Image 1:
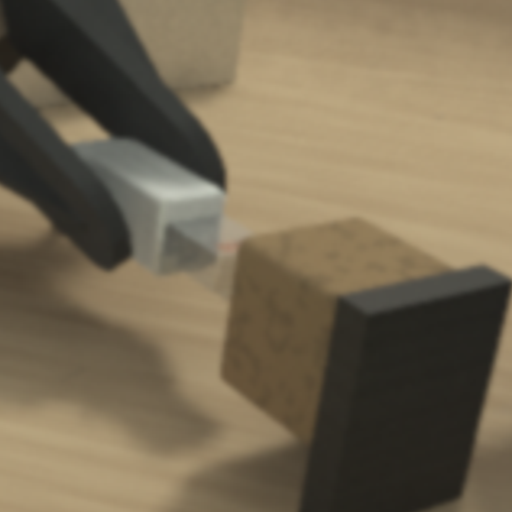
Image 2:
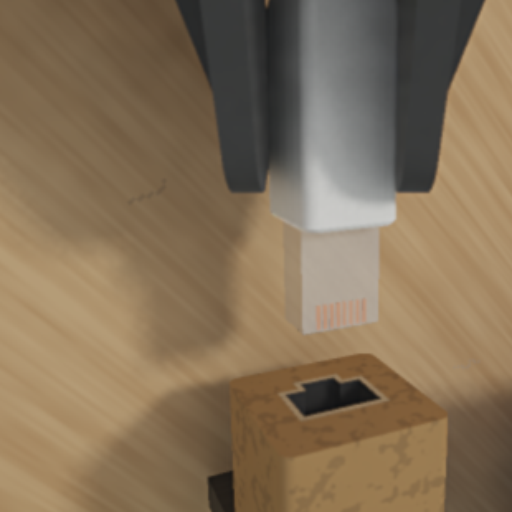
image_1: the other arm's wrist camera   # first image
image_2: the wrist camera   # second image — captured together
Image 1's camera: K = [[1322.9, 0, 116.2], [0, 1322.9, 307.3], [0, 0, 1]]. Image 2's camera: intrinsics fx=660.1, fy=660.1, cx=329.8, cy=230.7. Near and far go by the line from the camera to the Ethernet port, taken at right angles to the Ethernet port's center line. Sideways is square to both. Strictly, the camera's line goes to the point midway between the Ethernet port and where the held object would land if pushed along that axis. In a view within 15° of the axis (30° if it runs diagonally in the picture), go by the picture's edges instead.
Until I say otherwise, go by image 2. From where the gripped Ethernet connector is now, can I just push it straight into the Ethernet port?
Yes. It's lined up and straight, so push it straight in.
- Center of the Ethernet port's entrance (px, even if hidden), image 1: (292, 299)
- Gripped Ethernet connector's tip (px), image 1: (245, 269)
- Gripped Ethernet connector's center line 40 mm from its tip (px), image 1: (113, 185)
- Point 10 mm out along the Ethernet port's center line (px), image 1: (253, 273)
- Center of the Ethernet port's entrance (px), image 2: (333, 397)
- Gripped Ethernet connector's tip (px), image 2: (331, 321)
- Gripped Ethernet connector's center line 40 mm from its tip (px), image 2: (329, 30)
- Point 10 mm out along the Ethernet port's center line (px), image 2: (332, 333)
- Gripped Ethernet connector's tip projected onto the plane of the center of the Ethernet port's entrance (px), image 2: (331, 397)
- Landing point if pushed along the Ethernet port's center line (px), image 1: (291, 299)

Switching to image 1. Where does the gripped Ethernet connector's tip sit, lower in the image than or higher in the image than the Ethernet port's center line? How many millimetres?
Lower, 0.1 mm

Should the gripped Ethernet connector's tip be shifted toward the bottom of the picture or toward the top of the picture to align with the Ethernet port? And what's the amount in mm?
Up, 0.1 mm
